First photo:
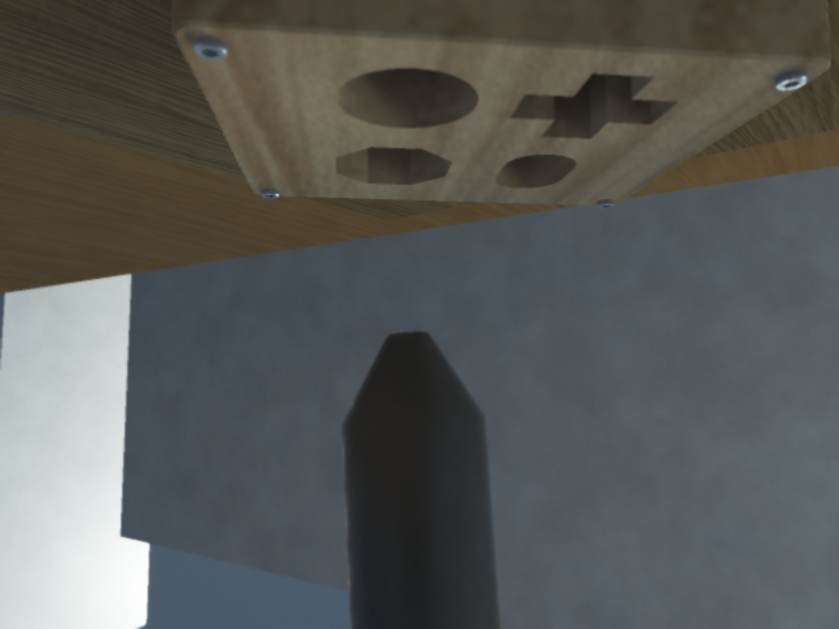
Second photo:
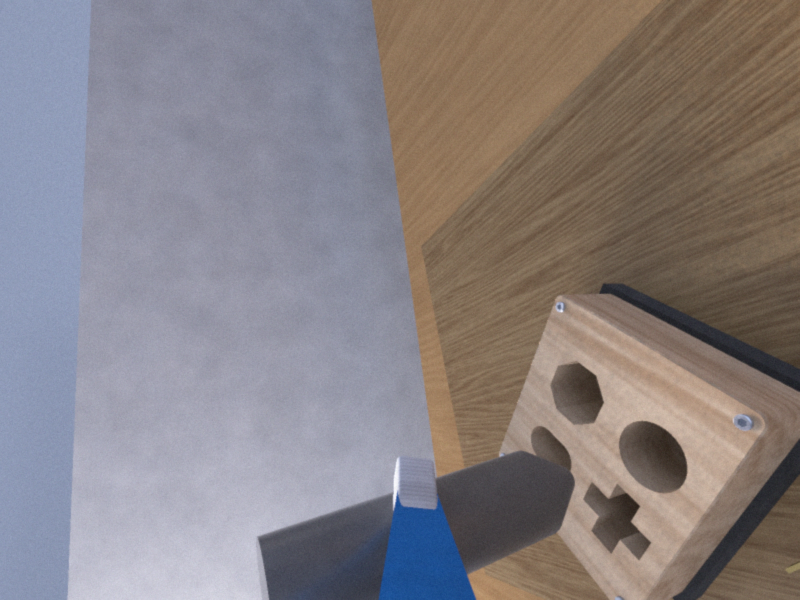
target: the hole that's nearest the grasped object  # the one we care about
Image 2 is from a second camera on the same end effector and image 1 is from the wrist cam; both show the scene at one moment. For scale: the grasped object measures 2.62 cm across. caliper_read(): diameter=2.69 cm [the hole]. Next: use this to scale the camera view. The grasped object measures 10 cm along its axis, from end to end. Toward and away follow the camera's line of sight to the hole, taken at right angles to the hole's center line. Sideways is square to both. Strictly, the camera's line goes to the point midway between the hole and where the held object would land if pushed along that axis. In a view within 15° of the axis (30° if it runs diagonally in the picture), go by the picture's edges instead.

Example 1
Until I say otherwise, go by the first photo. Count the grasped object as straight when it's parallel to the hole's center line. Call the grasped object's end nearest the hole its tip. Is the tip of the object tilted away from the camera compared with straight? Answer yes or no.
yes
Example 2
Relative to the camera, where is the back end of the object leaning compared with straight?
Toward the camera
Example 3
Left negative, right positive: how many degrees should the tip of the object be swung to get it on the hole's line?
4°
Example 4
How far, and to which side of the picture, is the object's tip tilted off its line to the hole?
4° to the left
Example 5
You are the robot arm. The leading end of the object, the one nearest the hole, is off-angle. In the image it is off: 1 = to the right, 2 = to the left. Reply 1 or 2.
2
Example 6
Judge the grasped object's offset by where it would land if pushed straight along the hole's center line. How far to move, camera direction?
1.0 mm toward the camera.
